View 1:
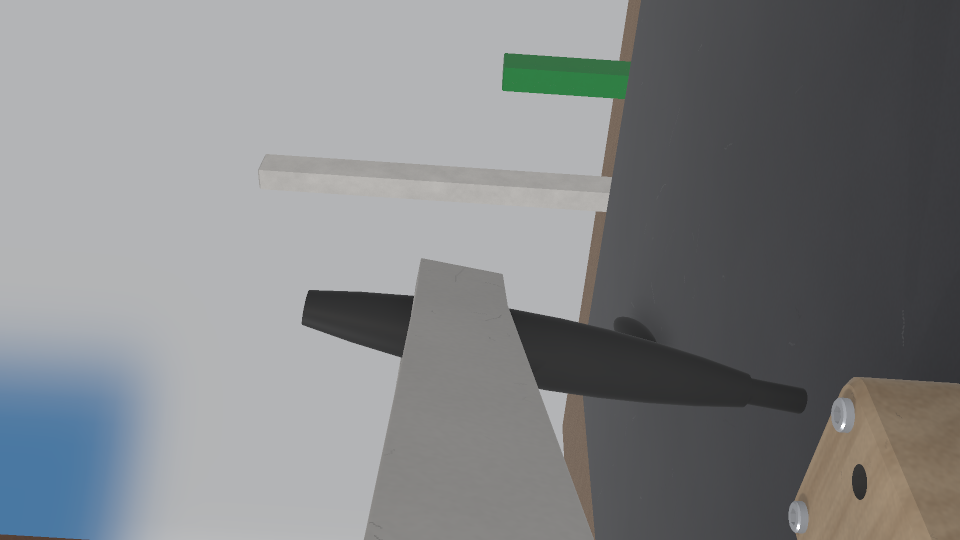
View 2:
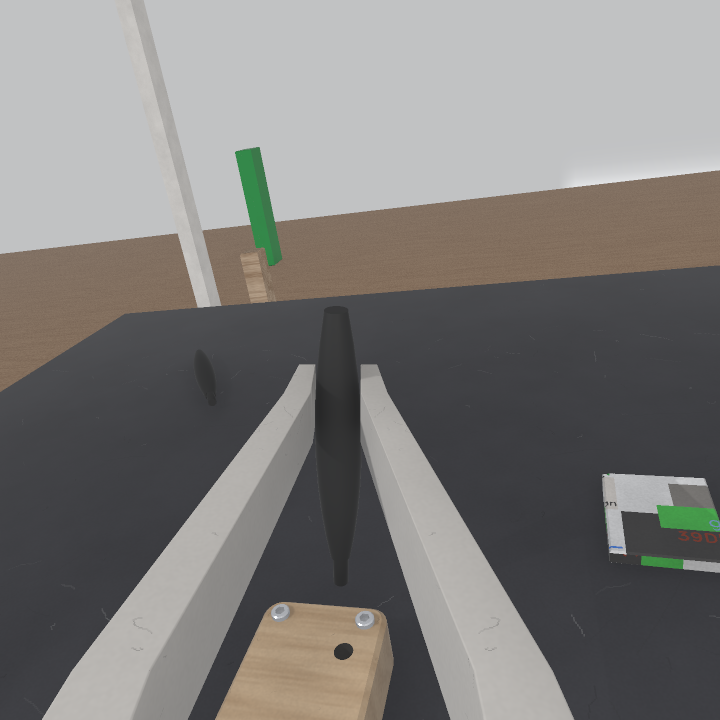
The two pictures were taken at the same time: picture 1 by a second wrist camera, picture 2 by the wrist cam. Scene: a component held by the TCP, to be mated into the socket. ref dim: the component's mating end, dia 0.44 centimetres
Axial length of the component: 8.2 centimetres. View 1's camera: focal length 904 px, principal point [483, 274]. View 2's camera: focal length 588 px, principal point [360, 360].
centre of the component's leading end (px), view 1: [801, 401]
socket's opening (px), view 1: [859, 481]
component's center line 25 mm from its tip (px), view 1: [655, 373]
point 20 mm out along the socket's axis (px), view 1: [718, 472]
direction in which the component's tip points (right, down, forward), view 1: [0.98, 0.19, 0.09]
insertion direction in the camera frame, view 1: [1.00, 0.07, 0.01]
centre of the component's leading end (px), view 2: [340, 580]
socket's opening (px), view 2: [343, 651]
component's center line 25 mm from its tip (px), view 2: [339, 510]
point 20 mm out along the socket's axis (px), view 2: [330, 591]
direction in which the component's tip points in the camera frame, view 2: [0.00, 0.91, 0.41]
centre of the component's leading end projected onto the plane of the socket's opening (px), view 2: [341, 583]
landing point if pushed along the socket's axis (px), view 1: [807, 401]
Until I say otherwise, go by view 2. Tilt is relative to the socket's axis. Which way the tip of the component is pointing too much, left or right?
It points too much to the left.
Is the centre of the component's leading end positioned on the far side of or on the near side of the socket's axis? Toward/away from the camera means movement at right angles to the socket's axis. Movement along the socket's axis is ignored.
far side
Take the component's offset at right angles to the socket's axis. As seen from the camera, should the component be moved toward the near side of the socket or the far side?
near
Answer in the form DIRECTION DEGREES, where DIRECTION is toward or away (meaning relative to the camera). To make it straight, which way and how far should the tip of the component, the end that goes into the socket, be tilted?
toward 3
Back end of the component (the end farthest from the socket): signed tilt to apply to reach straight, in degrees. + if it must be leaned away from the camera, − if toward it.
3°
